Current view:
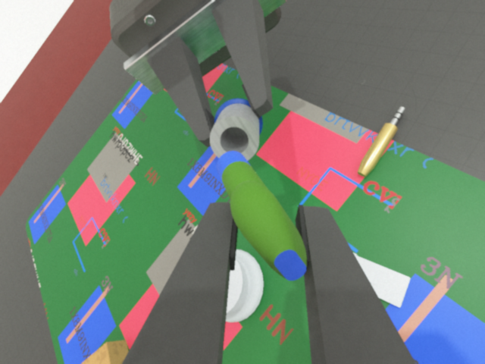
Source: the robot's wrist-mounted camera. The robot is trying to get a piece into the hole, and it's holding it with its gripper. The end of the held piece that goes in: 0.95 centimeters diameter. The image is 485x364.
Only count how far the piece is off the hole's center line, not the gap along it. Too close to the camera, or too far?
Too far.
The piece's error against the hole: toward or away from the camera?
Away
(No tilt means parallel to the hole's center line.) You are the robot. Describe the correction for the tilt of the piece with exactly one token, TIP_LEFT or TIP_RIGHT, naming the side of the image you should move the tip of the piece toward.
TIP_RIGHT
